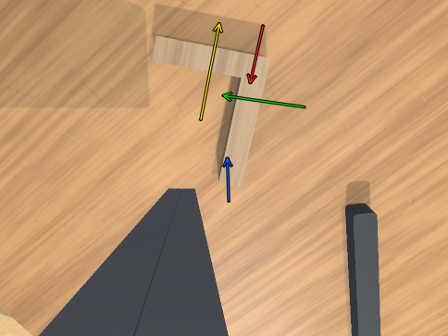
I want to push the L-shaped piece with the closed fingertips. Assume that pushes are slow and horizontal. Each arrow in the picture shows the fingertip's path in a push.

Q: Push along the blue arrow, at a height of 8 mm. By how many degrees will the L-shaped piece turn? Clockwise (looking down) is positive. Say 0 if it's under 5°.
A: 0
